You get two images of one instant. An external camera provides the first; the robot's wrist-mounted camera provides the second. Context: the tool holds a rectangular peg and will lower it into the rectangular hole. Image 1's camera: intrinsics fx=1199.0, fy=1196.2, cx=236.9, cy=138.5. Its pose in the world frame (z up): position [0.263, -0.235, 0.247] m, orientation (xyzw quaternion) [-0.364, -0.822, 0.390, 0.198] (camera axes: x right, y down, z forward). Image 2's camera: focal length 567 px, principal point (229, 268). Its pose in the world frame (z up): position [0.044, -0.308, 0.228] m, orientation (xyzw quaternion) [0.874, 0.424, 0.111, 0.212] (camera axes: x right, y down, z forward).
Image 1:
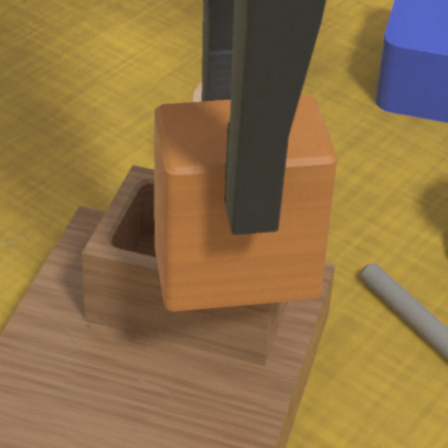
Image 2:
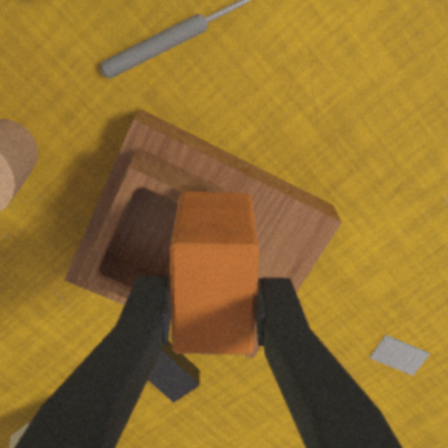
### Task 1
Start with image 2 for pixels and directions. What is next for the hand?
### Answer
Turn the rectangular peg 26 degrees clockwise, as seen from its rear end. Shift the rectangular peg 22.4 mm left and 8.9 mm farther from the camera. Then slide it straight in.
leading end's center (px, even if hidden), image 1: (236, 271)
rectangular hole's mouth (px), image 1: (197, 226)
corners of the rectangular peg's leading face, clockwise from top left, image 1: (159, 245), (297, 234), (316, 298), (169, 311)
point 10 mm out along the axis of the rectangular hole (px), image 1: (198, 196)
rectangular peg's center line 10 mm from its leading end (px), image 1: (238, 240)
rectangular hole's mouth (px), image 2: (149, 246)
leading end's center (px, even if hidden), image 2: (214, 240)
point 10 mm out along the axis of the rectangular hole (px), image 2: (146, 259)
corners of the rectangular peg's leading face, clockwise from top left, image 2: (182, 193), (248, 195), (244, 283), (183, 282)
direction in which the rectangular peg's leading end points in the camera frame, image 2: [-0.02, -0.46, 0.89]
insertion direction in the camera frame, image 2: [-0.02, -0.46, 0.89]
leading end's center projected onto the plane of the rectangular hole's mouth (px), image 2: (214, 233)
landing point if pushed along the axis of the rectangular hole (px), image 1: (235, 290)
